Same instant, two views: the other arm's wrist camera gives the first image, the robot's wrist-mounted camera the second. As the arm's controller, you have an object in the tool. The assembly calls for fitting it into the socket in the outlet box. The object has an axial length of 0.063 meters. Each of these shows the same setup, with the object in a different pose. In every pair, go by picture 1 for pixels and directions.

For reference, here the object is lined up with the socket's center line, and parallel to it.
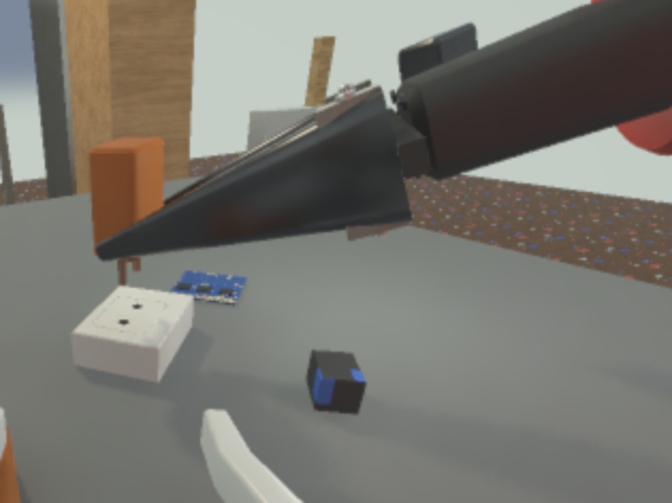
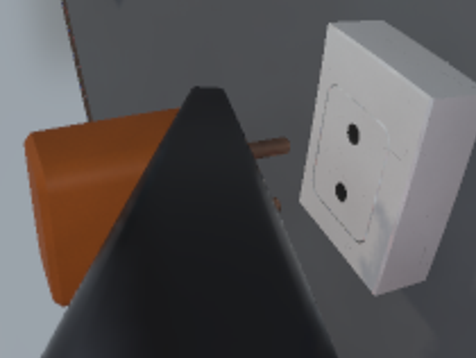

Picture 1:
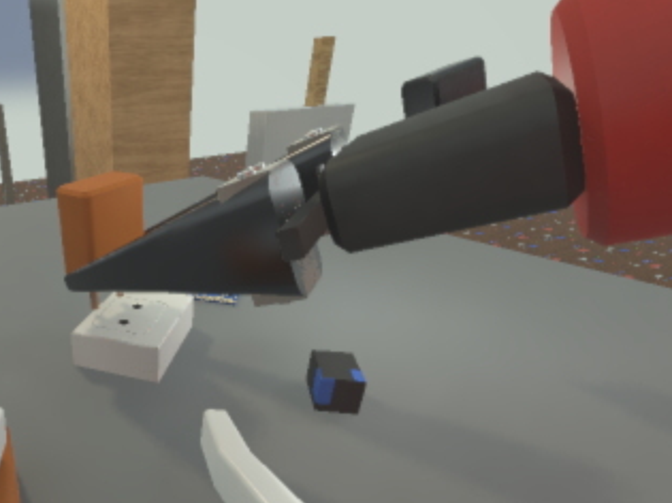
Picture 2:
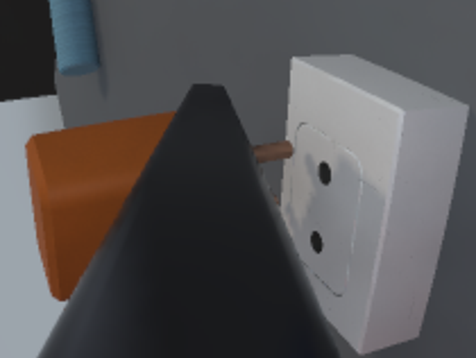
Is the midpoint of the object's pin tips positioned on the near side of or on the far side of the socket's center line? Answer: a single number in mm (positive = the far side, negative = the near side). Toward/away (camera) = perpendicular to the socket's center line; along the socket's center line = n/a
9
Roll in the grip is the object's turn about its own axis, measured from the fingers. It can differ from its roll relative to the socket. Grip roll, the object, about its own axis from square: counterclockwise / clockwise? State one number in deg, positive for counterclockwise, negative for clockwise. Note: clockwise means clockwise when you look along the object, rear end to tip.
-10
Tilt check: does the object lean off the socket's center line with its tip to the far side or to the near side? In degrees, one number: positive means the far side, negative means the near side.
2
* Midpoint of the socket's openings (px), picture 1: (130,314)
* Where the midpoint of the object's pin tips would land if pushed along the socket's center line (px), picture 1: (108,307)

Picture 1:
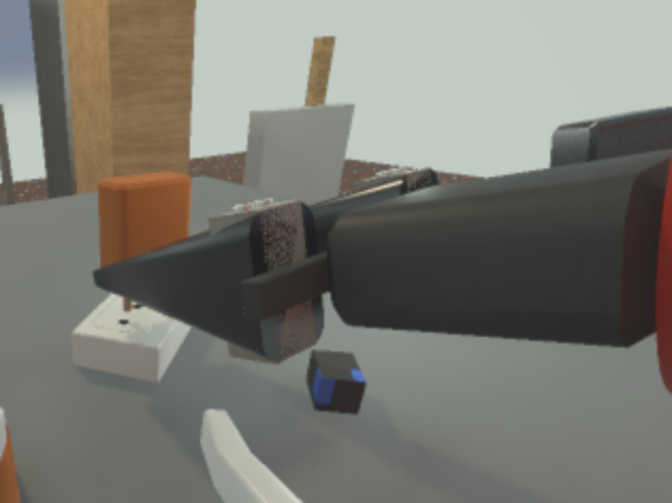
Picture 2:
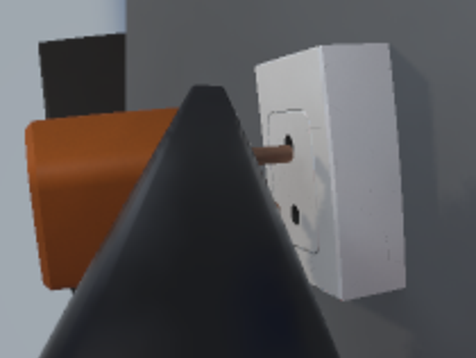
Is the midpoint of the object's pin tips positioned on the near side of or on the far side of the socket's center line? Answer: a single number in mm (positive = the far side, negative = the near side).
-2
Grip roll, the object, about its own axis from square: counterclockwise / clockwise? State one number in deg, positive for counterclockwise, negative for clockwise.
-6
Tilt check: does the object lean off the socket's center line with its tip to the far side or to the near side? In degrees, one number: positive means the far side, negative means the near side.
-2
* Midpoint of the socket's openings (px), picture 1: (130,314)
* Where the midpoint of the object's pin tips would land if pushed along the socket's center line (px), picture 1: (143,315)
